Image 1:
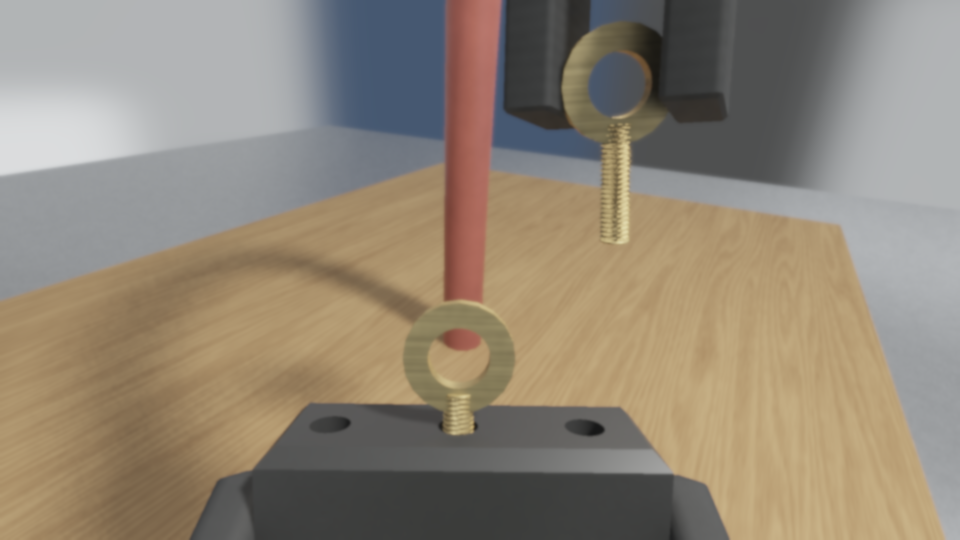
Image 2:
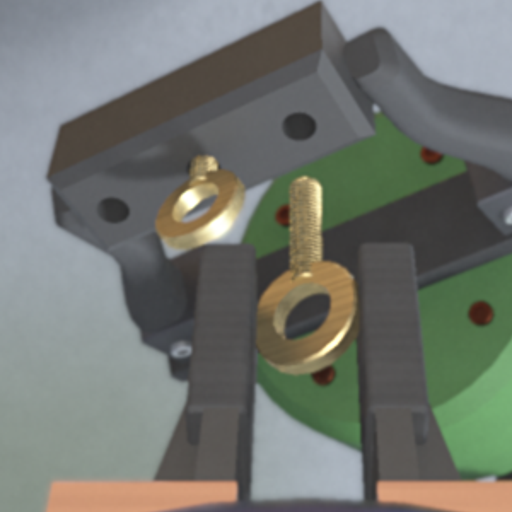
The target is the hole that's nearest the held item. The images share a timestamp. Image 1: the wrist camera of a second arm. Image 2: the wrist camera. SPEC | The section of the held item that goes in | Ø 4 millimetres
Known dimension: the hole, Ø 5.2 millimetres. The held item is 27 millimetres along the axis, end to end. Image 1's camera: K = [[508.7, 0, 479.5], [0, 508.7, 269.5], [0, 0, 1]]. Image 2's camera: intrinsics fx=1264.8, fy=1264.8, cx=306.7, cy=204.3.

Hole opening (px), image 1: (584, 427)
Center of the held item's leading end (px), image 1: (613, 241)
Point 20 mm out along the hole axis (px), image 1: (592, 274)
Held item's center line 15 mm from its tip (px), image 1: (616, 126)
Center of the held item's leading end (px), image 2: (304, 187)
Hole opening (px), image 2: (299, 126)
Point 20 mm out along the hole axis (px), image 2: (298, 212)
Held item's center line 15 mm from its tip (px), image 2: (306, 282)
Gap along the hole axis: 24 mm
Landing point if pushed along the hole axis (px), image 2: (305, 85)
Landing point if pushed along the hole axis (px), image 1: (604, 409)

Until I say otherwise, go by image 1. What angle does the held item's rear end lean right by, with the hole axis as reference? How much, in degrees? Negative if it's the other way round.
-2

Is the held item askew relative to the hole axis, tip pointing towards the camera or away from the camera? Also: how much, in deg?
12 degrees away

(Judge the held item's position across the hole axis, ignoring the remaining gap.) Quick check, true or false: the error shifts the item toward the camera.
False

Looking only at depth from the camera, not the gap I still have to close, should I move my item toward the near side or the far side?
Toward the near side.
